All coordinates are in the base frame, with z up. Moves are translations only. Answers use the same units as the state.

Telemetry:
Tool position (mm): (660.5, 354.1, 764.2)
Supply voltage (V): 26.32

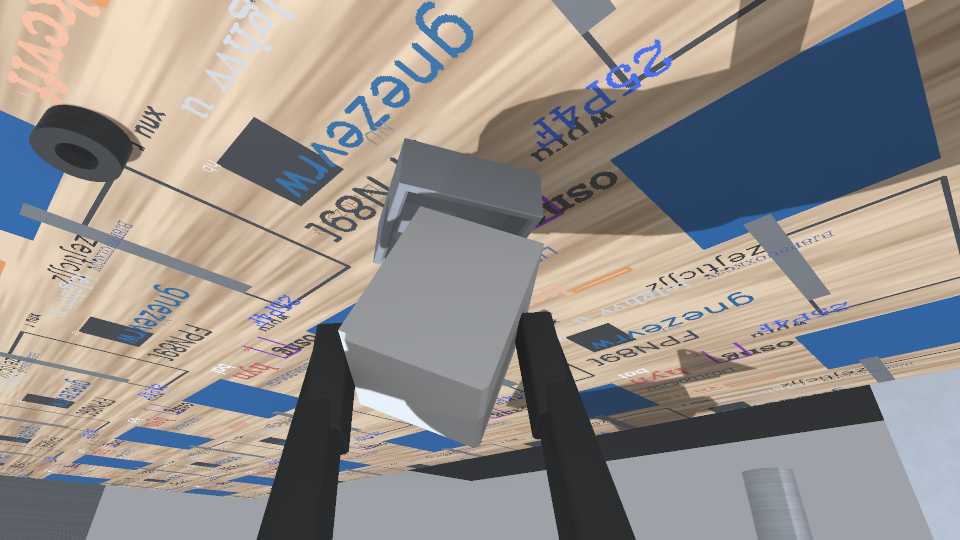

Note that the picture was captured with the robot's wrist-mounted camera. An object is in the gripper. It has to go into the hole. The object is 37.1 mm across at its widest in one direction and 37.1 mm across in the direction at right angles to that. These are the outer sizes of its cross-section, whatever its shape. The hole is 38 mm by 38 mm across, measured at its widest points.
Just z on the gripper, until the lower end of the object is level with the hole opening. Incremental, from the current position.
(0.0, 0.0, -10.7)

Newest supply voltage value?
26.32 V

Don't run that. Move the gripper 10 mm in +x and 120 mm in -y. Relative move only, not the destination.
(10.0, -120.0, 0.0)
